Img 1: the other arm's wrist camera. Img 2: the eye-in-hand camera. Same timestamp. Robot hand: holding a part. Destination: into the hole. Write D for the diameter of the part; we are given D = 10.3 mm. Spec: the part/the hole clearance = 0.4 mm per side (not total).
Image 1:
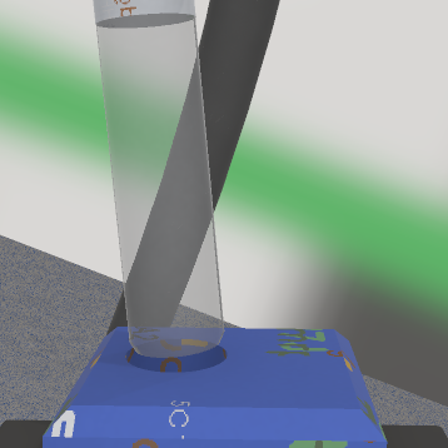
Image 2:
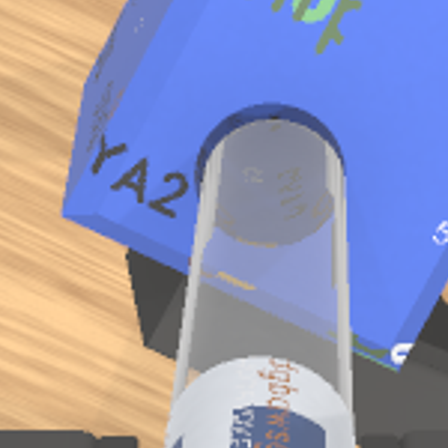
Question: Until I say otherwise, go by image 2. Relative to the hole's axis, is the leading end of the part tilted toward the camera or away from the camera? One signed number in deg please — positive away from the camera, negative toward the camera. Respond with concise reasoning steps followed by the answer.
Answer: If it were straight, the part would be seen about 20° from end-on
It's seen about 24° from end-on
Its rear end leans 24 - 20 = 4° away from the camera, so its leading end points toward the camera
=> -4

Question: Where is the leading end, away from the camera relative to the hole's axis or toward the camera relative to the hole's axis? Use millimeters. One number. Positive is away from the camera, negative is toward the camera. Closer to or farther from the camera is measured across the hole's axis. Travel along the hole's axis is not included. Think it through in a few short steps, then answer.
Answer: Image 2: leading end at (274, 180), hole at (270, 175)
Image 1: leading end at (178, 344), hole at (176, 354)
Let g be the gap along the axis, d the offset away from image 2's camera, and s the offset to the right in image 2
s ≈ 0.2 mm
In image 2 it looks 0.4 mm out along the axis: 0.34 g + 0.94 d = 0.4
In image 1 it looks 1.1 mm out along the axis: 0.95 g - 0.16 d - 0.28 s = 1.1
Solving: g = 1.2 mm, d = 0.0 mm
=> 0.0

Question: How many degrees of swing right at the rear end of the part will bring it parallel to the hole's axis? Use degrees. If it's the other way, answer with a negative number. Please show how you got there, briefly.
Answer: Leading end at (274, 180)
30 mm back along its center line: (262, 399)
If it were straight, that would be at (299, 363)
The difference has a component of 41.1 px left
At about 17.65 px/mm, that's 41.1 / 17.65 = 2.3 mm
Its rear end leans asin(2.3 / 30) = 4° that way, so its leading end points right
=> 4

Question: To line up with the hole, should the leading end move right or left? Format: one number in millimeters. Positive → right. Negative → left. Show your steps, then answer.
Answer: Leading end at (274, 180), hole at (270, 175)
Gap along the axis ≈ 1.2 mm
Pushed straight in, it lands at (273, 174)
Its miss has a component of 3.3 px right
Scale that way ≈ 13.71 px/mm
Offset = 3.3 / 13.71 = 0.2 mm
=> -0.2
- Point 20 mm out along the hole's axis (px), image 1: (175, 171)
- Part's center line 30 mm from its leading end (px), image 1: (150, 64)
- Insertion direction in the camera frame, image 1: [-0.01, 0.99, 0.14]
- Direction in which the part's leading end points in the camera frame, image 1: [0.09, 0.99, 0.11]
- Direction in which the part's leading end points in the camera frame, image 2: [0.01, -0.26, 0.97]
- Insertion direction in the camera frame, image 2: [-0.06, -0.19, 0.98]
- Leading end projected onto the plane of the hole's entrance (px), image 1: (178, 355)

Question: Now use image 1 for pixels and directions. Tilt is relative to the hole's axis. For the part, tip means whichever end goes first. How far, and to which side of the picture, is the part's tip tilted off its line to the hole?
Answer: 5° to the right

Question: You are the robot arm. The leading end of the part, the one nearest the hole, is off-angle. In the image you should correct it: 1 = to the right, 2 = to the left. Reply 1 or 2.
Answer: 2
